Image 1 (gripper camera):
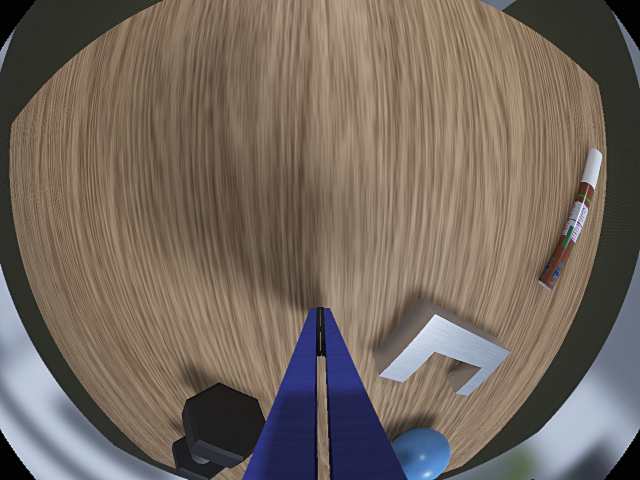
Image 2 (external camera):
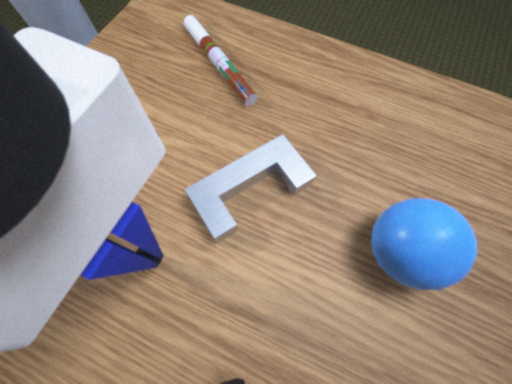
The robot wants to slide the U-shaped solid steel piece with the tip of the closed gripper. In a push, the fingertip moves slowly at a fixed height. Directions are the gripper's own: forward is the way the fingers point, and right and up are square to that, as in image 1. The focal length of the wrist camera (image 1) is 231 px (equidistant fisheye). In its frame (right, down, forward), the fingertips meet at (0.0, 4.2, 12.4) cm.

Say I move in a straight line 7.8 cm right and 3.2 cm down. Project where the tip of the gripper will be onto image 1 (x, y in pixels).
(435, 343)

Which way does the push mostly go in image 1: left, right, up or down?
right

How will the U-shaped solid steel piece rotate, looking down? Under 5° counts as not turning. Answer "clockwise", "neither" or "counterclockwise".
neither

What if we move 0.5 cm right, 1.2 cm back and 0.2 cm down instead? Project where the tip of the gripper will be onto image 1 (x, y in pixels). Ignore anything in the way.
(330, 330)

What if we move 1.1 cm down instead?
(320, 330)
